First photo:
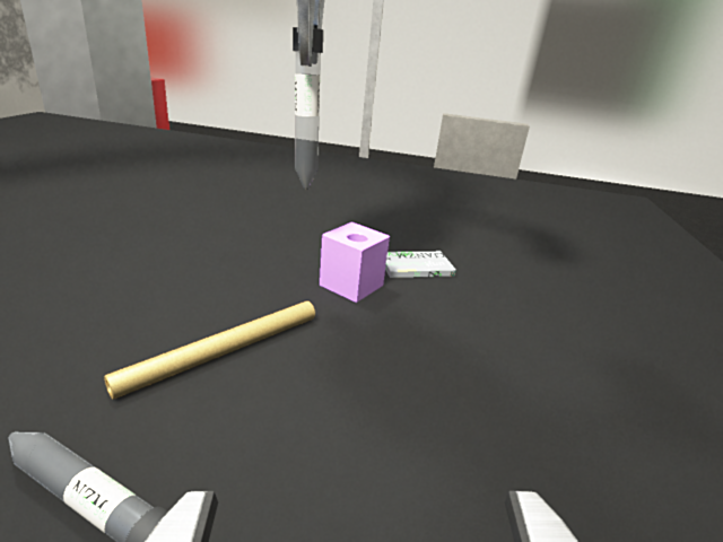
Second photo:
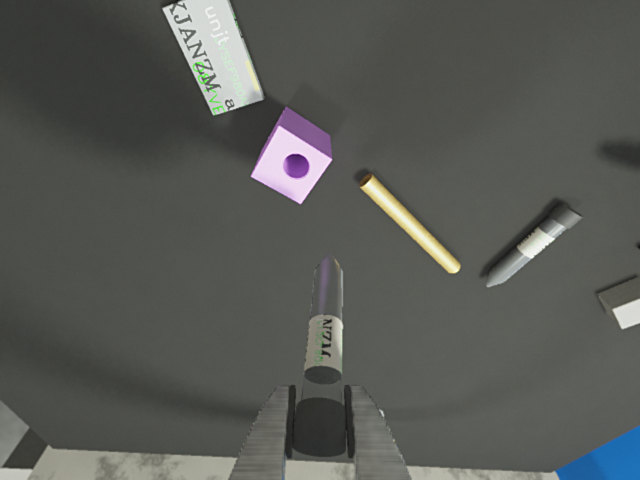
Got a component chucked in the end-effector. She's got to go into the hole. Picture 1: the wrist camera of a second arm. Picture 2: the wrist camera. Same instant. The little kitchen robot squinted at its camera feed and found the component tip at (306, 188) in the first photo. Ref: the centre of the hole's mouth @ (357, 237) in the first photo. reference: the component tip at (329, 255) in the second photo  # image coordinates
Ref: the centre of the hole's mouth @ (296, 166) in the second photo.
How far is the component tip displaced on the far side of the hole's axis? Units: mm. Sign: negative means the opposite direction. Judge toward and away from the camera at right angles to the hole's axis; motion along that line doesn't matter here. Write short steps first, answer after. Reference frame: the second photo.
The second photo: tip at (329, 255), hole at (296, 166)
The first photo: tip at (306, 188), hole at (357, 237)
Let g be the gap along the axis, d the offset away from the second photo's camera, and s the offset to the right in the second photo
s ≈ 21.3 mm
In the second photo it looks 44.6 mm out along the axis: 0.4 g + 0.9 d - 0.13 s = 44.6
In the first photo it looks 28.2 mm out along the axis: 0.92 g + 0.03 d - 0.4 s = 28.2
Solving: g = 38.8 mm, d = 35.4 mm
Answer: 35.4
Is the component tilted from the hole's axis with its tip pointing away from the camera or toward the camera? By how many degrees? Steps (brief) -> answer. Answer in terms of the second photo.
Tip at (329, 255)
50 mm back along its center line: (325, 332)
If it were straight, that would be at (332, 330)
The difference has a component of 2.6 px away from the camera
At about 1.42 px/mm, that's 2.6 / 1.42 = 1.8 mm
Its back end leans asin(1.8 / 50) = 2° that way, so its tip points toward the camera
Answer: Toward, 2°
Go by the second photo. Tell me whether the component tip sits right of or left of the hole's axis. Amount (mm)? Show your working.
Tip at (329, 255), hole at (296, 166)
Gap along the axis ≈ 38.9 mm
Pushed straight in, it lands at (327, 217)
Its miss has a component of 33.8 px right
Scale that way ≈ 1.59 px/mm
Offset = 33.8 / 1.59 = 21.3 mm
Answer: Right, 21.3 mm
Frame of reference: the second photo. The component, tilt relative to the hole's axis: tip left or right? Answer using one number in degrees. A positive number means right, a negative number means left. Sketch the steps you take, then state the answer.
Tip at (329, 255)
50 mm back along its center line: (325, 332)
If it were straight, that would be at (332, 330)
The difference has a component of 6.9 px left
At about 2.32 px/mm, that's 6.9 / 2.32 = 3.0 mm
Its back end leans asin(3.0 / 50) = 3° that way, so its tip points right
Answer: 3
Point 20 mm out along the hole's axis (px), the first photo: (360, 211)
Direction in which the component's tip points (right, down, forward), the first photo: [-0.06, 0.91, 0.41]
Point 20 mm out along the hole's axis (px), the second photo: (293, 181)
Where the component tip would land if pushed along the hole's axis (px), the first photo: (304, 242)
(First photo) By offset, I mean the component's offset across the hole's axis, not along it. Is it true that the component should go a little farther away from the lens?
Yes
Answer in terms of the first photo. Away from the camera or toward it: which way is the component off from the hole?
toward
